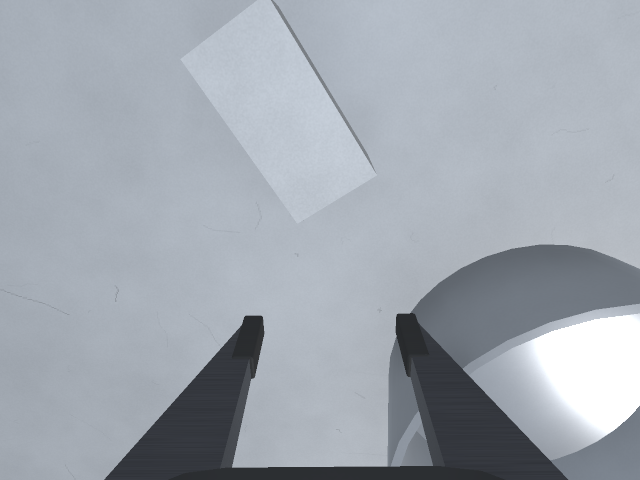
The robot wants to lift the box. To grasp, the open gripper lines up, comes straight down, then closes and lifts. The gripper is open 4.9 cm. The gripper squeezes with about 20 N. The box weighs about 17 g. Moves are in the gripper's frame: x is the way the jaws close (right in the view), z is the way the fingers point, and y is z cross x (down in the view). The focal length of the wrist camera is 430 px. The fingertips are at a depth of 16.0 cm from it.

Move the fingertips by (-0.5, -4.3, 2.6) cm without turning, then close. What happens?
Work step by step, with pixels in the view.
Open fingertips: (251, 193) and (377, 191)
Their height above the table: 1.4 cm
Way in: clear.
The fingers overlap it by 2.0 cm from their tips.
They meet a corner or a slope.
That's too steep for friction to hold.
Answer: It slips out as the fingers close.
